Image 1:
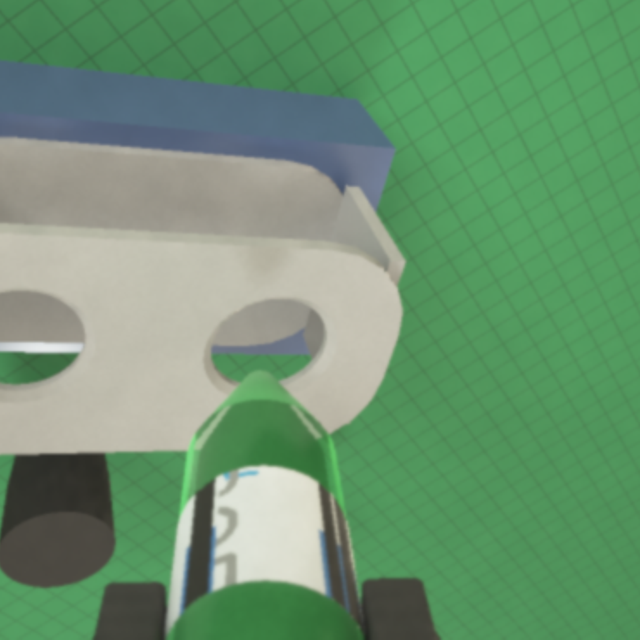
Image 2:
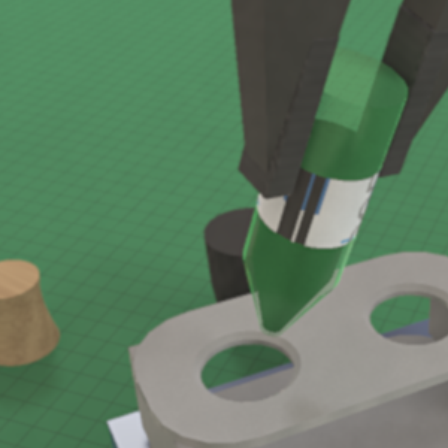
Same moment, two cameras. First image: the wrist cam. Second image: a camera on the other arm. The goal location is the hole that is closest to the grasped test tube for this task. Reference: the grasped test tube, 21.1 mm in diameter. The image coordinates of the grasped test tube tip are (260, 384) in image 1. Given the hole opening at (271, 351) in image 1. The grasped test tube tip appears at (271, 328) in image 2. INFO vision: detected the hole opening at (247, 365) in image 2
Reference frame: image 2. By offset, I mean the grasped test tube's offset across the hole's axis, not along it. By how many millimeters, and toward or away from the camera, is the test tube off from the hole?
1.3 mm toward the camera.
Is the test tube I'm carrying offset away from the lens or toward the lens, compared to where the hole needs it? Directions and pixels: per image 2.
It's offset toward the lens.
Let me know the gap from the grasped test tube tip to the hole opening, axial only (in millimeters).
11.4
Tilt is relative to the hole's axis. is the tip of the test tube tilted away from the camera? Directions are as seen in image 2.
yes
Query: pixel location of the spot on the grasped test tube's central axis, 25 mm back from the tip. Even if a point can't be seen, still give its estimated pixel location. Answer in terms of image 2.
(299, 242)
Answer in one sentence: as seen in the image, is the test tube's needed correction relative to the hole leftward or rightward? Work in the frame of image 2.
Its needed correction is leftward.
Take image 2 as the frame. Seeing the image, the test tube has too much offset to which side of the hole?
The right
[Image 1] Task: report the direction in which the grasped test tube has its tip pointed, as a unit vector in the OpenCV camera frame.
[0.00, -0.27, 0.96]
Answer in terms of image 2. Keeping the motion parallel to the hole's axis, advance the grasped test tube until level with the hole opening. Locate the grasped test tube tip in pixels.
(273, 366)
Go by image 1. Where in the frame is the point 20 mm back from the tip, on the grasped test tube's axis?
(261, 469)
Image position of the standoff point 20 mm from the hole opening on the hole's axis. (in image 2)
(241, 296)
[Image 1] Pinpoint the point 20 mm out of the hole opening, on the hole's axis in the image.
(298, 440)
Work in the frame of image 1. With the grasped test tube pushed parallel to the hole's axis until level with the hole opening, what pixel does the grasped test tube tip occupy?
(246, 337)
